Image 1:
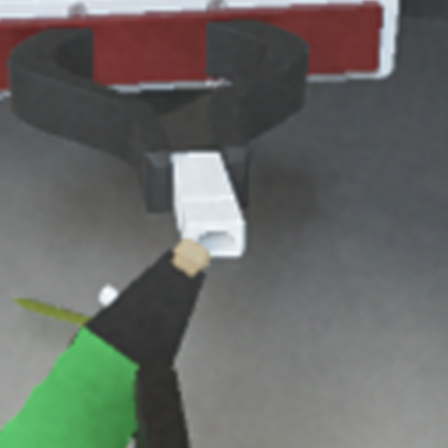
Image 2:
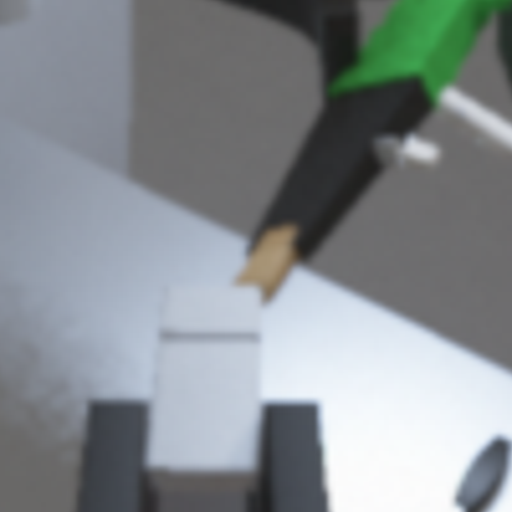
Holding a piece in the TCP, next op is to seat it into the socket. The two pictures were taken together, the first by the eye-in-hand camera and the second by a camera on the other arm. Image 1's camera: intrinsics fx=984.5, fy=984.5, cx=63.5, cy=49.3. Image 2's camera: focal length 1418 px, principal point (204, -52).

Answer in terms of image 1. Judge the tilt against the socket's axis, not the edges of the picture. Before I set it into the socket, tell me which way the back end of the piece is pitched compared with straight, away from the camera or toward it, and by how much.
Toward the camera by 13°

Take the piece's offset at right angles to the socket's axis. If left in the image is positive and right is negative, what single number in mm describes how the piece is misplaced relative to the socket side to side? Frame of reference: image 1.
+3.3 mm

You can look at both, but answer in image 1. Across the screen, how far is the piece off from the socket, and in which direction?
3.3 mm to the left

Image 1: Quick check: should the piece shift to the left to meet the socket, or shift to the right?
It should shift to the right.

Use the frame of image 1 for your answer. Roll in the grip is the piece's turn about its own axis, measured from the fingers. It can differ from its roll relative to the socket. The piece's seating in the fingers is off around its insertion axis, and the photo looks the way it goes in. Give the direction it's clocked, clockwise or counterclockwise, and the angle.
clockwise, 27°

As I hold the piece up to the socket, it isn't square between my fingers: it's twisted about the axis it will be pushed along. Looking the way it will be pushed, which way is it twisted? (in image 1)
Clockwise

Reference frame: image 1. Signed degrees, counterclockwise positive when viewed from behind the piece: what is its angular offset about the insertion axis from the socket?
-27

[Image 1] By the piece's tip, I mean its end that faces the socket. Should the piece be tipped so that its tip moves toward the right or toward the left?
Its tip should move toward the left.

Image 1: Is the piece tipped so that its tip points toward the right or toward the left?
Its tip points toward the right.

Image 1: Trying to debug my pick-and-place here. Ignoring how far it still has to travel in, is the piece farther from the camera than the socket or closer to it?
Closer

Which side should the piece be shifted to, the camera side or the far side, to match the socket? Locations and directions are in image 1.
The far side, 1.0 mm.

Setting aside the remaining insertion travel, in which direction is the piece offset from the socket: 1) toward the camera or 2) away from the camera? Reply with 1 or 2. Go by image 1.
1
